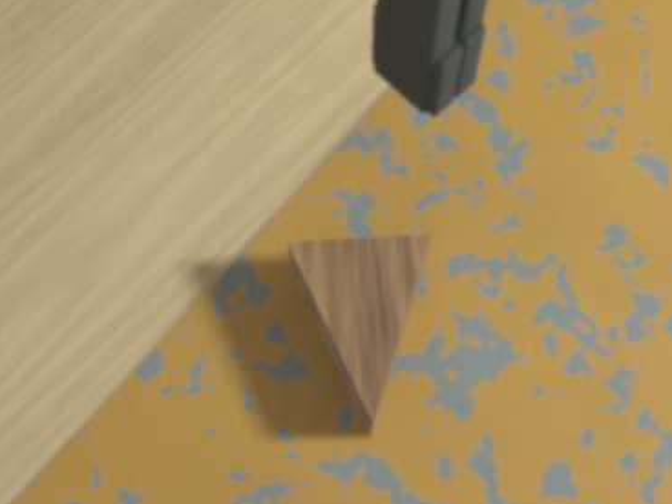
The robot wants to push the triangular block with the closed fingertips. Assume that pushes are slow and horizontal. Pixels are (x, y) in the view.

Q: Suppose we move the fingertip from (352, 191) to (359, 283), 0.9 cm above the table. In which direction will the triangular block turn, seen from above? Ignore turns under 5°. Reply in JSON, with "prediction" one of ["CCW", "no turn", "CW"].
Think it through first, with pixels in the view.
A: In the view, it goes mostly down.
The center of mass is at (363, 308).
The push's line passes through the center of mass.
Pushing down, through the center of mass, slides it with almost no turn.
Answer: {"prediction": "no turn"}
